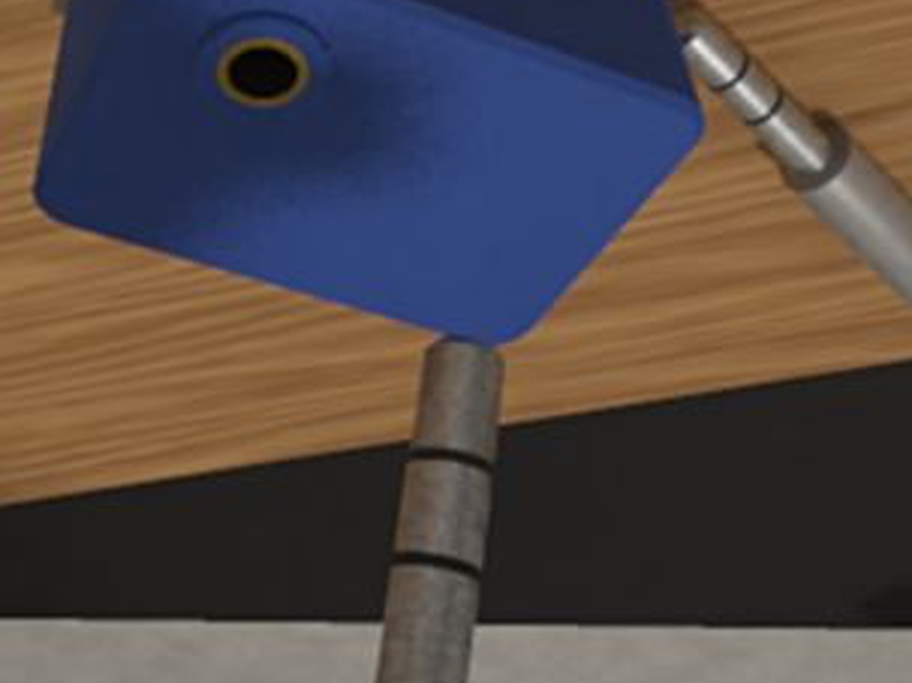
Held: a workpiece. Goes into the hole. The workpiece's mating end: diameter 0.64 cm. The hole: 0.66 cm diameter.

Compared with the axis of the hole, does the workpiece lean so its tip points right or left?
right
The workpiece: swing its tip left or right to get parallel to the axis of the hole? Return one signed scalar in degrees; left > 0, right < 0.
12
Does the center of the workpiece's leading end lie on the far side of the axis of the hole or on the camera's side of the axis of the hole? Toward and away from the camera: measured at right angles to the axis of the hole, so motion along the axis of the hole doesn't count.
far side
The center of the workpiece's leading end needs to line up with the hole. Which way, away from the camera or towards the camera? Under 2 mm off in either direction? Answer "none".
towards
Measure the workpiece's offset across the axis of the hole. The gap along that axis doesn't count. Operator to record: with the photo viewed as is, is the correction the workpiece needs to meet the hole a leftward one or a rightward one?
Leftward
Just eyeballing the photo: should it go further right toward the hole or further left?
It should go further left.
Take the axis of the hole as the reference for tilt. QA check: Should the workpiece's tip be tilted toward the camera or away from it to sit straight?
The tip should be tilted 18° away from the camera.
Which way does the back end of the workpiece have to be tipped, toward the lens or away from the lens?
Toward the lens
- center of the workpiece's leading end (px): [466, 345]
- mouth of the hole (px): [262, 72]
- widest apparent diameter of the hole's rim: 72 px
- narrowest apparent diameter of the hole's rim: 53 px
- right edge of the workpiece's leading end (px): [494, 350]
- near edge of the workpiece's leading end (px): [465, 335]
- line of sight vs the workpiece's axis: 71°
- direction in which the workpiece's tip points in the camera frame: [0.19, -0.84, 0.51]
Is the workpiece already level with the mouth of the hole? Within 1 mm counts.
no
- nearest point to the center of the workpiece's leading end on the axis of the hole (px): [257, 311]
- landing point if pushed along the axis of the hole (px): [438, 106]
